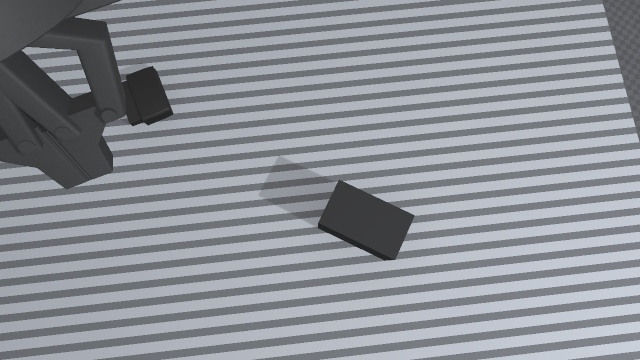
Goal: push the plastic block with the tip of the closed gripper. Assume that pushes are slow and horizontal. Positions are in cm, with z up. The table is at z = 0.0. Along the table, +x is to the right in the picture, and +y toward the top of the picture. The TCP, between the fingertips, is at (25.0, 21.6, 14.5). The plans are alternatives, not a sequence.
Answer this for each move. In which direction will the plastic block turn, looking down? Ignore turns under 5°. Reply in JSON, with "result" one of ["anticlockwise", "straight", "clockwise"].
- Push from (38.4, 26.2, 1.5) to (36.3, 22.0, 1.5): {"result": "anticlockwise"}
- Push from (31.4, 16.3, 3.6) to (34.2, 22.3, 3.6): {"result": "clockwise"}
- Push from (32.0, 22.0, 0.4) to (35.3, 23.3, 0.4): {"result": "clockwise"}
